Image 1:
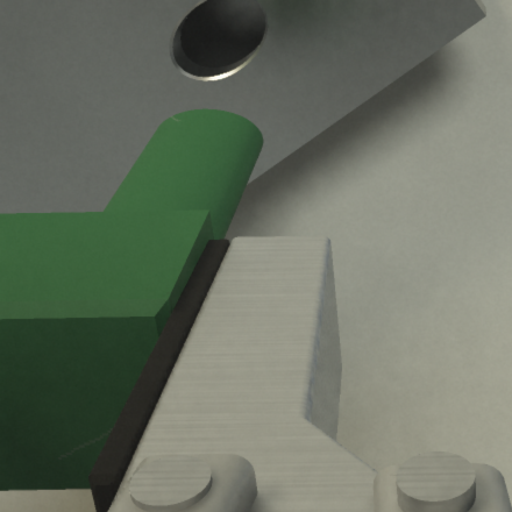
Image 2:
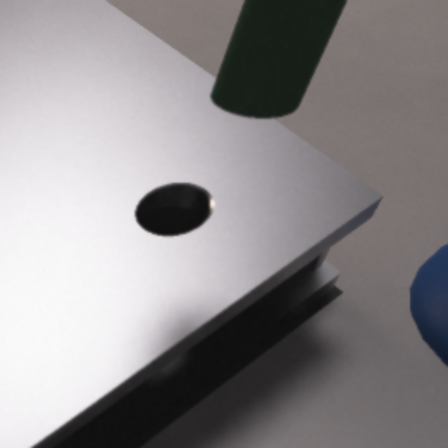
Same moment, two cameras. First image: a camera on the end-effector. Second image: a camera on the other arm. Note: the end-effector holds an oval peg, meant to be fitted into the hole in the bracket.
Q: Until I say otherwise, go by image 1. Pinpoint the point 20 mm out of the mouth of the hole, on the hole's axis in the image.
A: (186, 78)
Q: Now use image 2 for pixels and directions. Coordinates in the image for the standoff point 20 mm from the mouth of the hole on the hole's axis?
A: (207, 113)
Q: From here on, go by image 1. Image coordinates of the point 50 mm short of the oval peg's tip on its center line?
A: (89, 364)
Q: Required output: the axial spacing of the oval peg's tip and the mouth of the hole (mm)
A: 27 mm
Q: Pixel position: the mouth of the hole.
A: (218, 37)
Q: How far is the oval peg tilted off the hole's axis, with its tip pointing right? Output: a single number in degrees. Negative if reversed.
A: 0
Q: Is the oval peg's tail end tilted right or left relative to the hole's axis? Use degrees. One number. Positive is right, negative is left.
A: 0
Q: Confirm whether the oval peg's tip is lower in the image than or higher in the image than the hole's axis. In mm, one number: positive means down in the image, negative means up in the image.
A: 6
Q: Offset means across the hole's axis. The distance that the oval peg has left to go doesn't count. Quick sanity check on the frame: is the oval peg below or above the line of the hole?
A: Below
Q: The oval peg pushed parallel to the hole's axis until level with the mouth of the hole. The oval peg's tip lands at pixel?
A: (248, 75)
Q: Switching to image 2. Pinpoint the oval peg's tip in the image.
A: (255, 99)
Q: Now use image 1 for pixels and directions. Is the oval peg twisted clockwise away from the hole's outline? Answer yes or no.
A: Yes
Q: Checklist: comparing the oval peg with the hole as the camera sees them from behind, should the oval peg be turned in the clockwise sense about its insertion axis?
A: No
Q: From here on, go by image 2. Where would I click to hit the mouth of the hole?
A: (174, 208)
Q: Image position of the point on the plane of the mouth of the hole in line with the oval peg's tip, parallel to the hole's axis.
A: (204, 232)
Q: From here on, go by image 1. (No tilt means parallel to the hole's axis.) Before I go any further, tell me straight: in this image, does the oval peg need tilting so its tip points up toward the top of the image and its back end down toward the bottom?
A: No
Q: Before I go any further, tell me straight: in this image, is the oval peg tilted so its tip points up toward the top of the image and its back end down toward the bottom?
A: Yes
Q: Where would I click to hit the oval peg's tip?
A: (209, 140)
